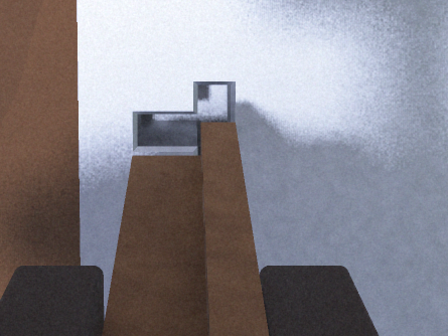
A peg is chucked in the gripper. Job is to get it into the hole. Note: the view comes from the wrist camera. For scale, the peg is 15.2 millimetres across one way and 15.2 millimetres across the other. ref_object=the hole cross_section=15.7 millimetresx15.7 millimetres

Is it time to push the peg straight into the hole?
Yes. It's lined up and straight, so guide it straight in.
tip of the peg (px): (183, 172)
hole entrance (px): (183, 131)
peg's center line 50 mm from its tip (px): (181, 319)
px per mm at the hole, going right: 6.0
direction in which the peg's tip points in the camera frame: [0.00, -0.13, 0.99]
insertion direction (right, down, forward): [0.00, -0.13, 0.99]
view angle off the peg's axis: 18°
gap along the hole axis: 22.1 mm
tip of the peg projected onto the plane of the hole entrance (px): (184, 131)
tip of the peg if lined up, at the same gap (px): (183, 172)
